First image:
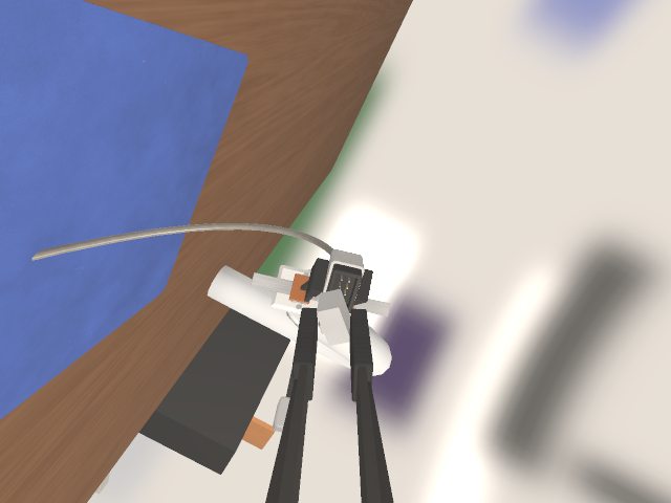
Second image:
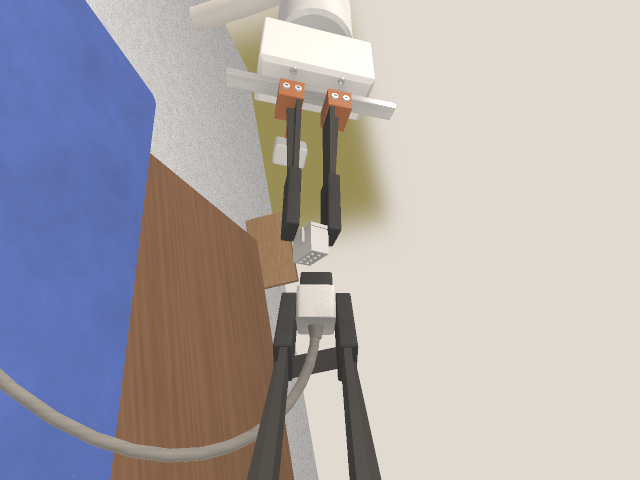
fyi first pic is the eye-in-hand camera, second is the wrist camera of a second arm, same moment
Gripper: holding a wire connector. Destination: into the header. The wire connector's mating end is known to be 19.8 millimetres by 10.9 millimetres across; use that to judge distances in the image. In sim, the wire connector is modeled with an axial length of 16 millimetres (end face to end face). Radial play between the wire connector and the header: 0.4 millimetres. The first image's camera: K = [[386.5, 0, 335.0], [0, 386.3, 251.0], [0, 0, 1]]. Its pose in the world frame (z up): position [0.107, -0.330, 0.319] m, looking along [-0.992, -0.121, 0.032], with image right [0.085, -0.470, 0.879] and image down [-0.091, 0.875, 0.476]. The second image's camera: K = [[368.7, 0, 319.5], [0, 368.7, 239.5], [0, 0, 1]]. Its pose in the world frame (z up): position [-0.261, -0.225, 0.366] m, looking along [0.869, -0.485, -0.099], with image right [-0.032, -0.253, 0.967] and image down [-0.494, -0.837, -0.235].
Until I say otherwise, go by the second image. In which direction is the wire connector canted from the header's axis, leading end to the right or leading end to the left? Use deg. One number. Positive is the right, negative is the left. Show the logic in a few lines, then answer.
Leading end at (310,258)
10 mm back along its center line: (310,241)
If it were straight, that would be at (310,242)
The difference has a component of 0.6 px to the left
At about 1.8 px/mm, that's 0.6 / 1.8 = 0.3 mm
Its tail end leans asin(0.3 / 10) = 2° that way, so its leading end points to the right
So: 2

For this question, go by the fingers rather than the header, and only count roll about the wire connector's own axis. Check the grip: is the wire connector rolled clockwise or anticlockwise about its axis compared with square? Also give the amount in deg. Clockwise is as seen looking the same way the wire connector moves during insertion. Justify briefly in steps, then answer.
Across its leading end, its midline runs from (301,256) to (319,260)
Square in the fingers, that would run from (300,258) to (320,259)
So it's rolled about 18° anticlockwise
So: 18 degrees anticlockwise

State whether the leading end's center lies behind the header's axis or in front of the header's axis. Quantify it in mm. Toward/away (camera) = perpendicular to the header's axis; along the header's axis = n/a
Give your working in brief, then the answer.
The second image: leading end at (310,258), header at (316,282)
The first image: leading end at (336,306), header at (342,292)
Let g be the gap along the axis, d the offset away from the second image's camera, and s the offset to the right in the second image
s ≈ -3.2 mm
In the second image it looks 12.6 mm out along the axis: 0.91 g - 0.42 d = 12.6
In the first image it looks 7.0 mm out along the axis: 0.49 g - 0.84 d + 0.22 s = 7.0
Solving: g = 13.2 mm, d = -1.5 mm
So: 1.5 mm in front

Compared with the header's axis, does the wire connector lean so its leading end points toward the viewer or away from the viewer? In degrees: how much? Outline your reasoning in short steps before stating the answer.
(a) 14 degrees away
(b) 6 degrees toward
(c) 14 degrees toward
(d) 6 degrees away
Leading end at (310,258)
10 mm back along its center line: (310,241)
If it were straight, that would be at (310,242)
The difference has a component of 1.0 px toward the viewer
At about 0.92 px/mm, that's 1.0 / 0.92 = 1.1 mm
Its tail end leans asin(1.1 / 10) = 6° that way, so its leading end points away from the viewer
So: d

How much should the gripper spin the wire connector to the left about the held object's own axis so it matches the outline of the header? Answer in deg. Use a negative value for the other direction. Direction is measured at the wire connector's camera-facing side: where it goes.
31

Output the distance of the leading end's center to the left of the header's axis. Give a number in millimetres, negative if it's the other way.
3.2

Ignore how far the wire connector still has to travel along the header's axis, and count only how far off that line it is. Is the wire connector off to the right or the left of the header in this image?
The left
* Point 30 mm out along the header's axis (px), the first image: (343,323)
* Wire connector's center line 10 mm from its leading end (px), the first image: (334,318)
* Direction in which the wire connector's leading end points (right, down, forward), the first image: [0.07, -0.48, 0.87]
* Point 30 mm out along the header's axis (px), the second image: (316,233)
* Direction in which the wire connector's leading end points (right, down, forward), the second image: [0.03, 0.91, -0.42]
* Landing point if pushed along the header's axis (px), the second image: (310,280)
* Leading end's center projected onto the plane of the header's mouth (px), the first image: (336,293)
